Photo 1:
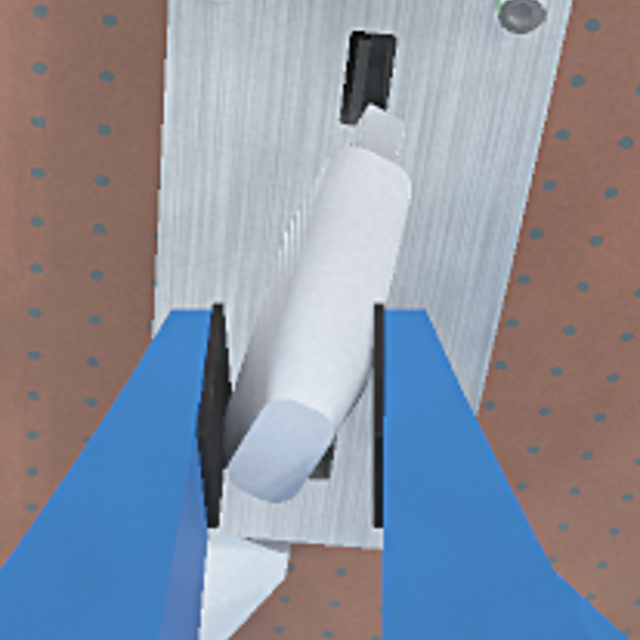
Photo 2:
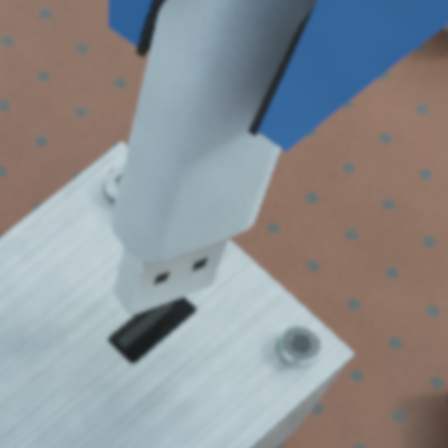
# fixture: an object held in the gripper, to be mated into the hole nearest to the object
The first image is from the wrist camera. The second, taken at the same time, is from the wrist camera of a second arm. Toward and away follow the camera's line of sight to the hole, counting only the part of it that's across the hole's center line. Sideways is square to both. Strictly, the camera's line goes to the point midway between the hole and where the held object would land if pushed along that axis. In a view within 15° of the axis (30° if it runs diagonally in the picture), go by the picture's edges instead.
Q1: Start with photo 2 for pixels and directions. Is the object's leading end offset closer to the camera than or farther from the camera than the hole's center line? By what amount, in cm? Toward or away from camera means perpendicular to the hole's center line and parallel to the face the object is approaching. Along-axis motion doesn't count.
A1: closer, 0.2 cm
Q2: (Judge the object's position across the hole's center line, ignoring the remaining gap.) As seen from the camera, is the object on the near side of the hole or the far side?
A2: near
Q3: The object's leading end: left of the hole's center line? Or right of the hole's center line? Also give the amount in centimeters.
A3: left, 0.1 cm
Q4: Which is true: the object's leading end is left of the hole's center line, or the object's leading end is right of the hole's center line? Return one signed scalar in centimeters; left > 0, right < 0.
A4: 0.1
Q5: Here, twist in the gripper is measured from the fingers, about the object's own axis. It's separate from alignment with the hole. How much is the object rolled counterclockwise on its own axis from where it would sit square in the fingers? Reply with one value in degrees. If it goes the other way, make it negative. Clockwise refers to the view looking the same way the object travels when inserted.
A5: -27
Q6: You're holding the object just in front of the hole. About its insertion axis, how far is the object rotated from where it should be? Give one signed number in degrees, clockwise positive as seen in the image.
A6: +19°
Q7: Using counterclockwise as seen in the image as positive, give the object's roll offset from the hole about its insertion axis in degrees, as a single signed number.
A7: -19
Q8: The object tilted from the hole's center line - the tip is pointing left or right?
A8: right
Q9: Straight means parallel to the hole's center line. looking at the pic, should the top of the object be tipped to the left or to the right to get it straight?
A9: right
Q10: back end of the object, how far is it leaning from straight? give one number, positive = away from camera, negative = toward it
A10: +7°
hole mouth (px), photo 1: (367, 80)
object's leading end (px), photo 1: (363, 153)
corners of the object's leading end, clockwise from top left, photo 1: (369, 102), (407, 121), (358, 202), (322, 184)
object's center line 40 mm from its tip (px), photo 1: (297, 389)
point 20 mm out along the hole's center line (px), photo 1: (365, 191)
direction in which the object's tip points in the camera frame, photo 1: [0.13, -0.58, 0.81]
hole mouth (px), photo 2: (152, 324)
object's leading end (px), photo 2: (162, 288)
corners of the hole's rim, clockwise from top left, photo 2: (104, 339), (171, 283), (199, 309), (133, 366)
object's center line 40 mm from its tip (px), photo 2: (240, 26)
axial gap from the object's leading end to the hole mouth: 1.1 cm
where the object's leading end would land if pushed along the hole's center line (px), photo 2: (141, 332)
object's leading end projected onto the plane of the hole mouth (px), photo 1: (365, 94)
